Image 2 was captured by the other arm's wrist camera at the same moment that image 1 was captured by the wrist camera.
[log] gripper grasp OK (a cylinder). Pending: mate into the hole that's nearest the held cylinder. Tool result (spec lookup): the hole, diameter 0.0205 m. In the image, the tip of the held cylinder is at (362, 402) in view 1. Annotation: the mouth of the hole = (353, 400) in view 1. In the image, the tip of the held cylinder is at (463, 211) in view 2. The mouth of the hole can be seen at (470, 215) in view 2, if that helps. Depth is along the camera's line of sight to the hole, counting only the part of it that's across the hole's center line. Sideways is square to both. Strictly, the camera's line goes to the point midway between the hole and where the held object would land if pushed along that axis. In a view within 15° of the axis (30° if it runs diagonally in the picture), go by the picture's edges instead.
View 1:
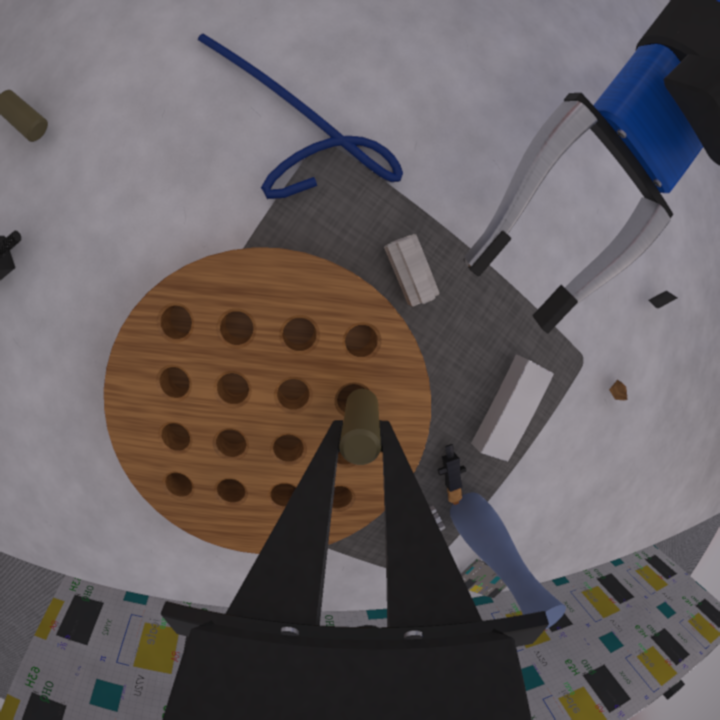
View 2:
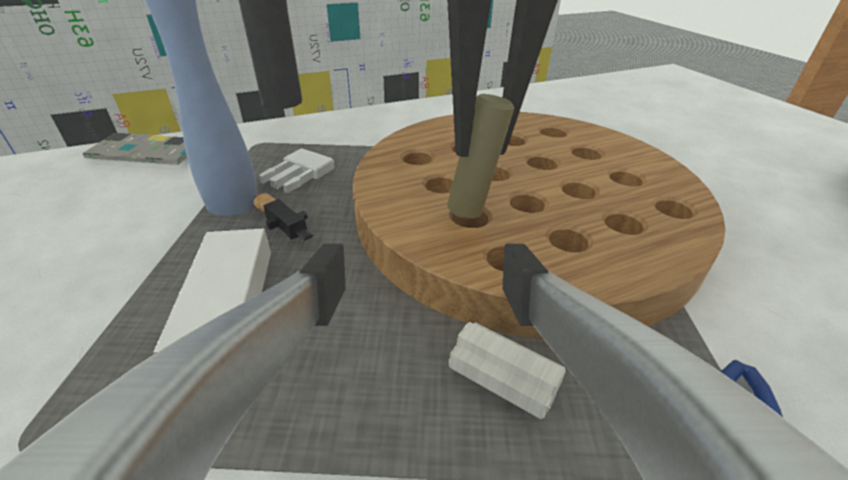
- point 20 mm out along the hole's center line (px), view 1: (359, 412)
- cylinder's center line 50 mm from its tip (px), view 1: (360, 438)
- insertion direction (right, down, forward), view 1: [-0.17, -0.24, 0.96]
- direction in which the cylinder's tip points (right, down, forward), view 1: [0.04, -0.24, 0.97]
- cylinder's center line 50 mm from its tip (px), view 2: (488, 123)
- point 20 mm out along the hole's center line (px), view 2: (473, 184)
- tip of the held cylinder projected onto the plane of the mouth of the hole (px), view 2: (463, 217)
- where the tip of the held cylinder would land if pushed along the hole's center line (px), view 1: (361, 400)
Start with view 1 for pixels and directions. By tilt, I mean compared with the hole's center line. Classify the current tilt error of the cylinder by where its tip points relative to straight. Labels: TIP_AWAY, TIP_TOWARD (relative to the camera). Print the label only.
TIP_AWAY
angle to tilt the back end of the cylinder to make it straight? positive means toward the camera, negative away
-5°
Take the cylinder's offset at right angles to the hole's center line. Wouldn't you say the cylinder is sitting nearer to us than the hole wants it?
No
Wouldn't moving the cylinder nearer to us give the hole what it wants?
Yes
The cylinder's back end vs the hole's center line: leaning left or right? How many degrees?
left, 11°
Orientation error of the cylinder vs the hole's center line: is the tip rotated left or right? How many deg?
right, 11°
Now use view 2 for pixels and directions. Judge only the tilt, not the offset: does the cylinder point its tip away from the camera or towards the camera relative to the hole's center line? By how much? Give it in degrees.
towards, 8°
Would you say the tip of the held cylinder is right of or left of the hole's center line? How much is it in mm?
left, 4.0 mm
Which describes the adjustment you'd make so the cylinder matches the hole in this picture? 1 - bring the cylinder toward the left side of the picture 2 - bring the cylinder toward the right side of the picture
2
